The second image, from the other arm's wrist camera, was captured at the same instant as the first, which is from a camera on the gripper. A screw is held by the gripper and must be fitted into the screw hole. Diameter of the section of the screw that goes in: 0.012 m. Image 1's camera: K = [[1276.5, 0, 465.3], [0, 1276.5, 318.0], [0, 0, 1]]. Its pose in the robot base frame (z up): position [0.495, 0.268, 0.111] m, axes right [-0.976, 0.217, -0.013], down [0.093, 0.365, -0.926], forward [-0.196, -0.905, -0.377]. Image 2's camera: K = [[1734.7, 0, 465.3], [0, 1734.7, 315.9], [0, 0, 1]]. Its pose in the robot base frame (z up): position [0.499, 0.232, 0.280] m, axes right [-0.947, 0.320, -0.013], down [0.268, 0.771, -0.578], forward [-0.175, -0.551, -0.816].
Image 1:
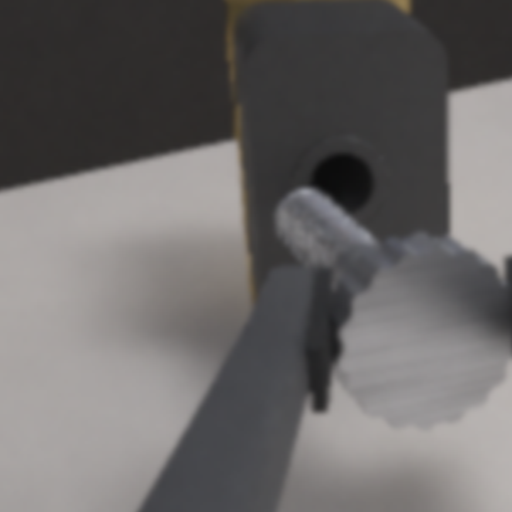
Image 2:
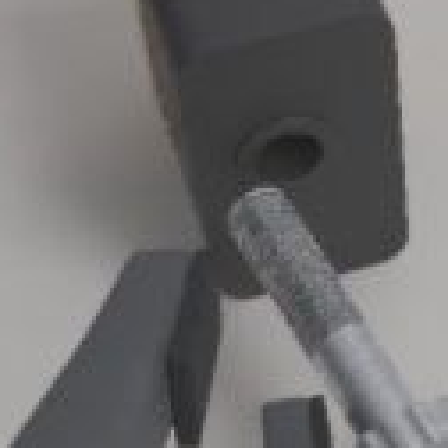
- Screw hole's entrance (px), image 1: [342, 184]
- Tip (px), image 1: [304, 219]
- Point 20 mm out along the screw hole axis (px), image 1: [356, 214]
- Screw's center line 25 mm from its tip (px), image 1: [344, 257]
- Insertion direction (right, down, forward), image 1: [-0.22, -0.37, 0.91]
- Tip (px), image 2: [255, 210]
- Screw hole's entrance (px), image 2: [288, 157]
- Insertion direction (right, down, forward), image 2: [-0.32, -0.77, 0.55]
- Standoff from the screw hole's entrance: 6.1 mm
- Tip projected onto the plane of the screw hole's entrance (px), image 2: [247, 185]
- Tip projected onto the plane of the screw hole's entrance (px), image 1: [300, 209]

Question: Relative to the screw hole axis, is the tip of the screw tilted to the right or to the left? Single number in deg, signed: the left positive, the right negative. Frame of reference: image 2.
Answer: 10

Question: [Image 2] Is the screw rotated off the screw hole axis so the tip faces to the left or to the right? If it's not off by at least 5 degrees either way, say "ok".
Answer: Left

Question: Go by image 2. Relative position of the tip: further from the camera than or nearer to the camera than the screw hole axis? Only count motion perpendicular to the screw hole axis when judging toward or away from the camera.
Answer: Further

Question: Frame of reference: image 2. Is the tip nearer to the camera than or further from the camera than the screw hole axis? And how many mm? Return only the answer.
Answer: Further, 3.6 mm

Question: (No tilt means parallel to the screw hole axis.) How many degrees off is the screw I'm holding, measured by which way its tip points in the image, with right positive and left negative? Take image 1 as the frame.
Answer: -10°

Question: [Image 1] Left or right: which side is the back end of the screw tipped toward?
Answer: Right
